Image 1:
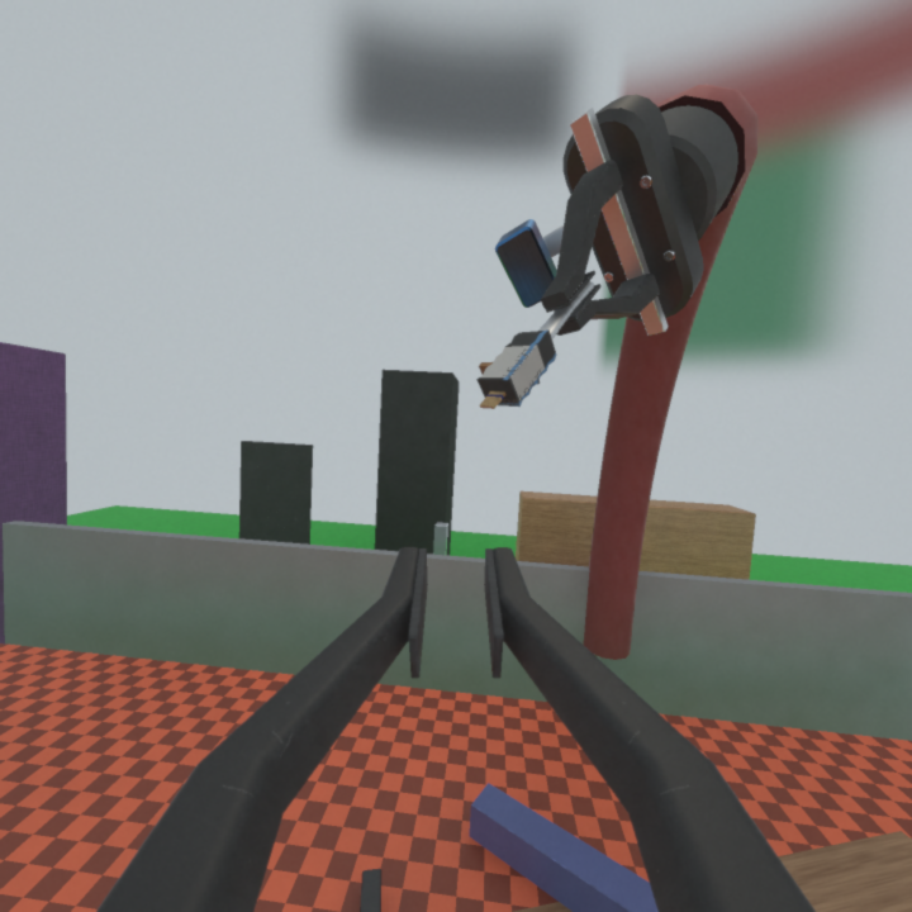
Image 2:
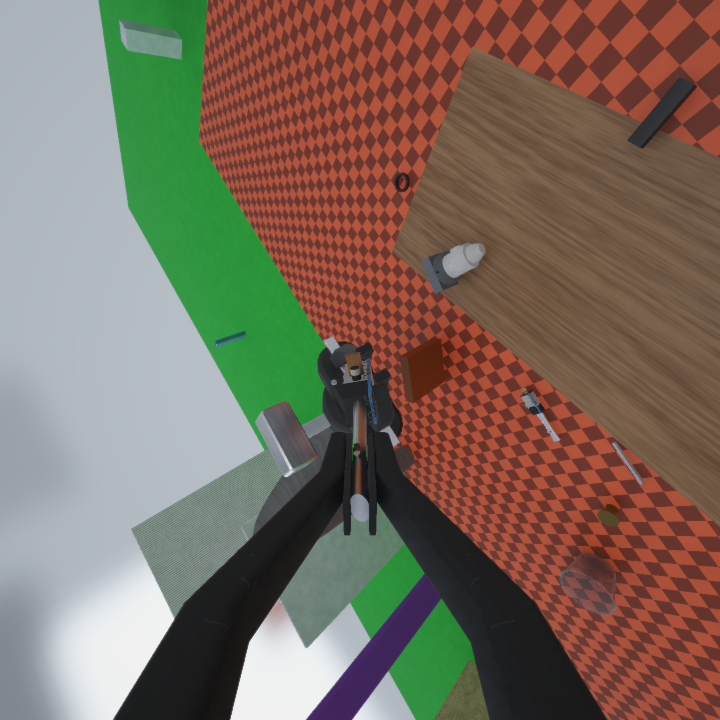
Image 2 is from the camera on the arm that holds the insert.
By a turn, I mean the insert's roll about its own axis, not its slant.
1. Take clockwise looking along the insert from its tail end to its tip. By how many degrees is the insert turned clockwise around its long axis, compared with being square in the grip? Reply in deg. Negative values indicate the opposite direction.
-10

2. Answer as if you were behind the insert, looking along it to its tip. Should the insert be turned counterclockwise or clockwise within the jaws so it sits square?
clockwise

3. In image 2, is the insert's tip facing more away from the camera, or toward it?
away

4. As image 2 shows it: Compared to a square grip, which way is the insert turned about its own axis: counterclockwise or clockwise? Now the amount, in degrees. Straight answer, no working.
counterclockwise, 10 degrees

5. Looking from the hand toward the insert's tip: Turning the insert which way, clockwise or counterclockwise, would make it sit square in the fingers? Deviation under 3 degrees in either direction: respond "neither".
clockwise
